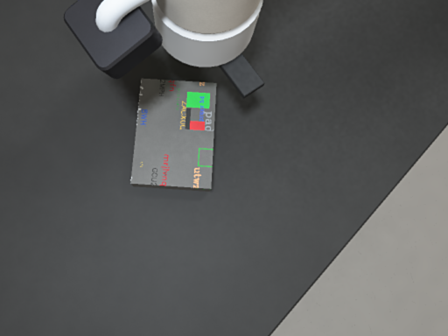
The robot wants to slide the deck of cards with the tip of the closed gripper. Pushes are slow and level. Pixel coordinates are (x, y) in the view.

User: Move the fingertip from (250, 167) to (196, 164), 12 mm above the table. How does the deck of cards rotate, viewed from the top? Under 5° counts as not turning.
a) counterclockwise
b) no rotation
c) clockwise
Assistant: c
